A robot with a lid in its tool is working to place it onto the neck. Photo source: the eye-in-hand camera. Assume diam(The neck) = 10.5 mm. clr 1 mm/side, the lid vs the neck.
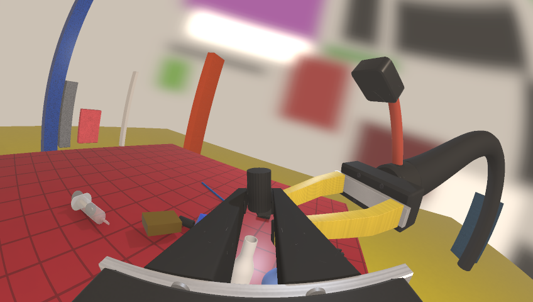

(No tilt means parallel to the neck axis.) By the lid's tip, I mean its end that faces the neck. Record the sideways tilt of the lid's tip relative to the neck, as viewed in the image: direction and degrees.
Right, 15°

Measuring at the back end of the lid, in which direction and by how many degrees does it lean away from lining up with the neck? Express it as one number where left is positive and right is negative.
+15°
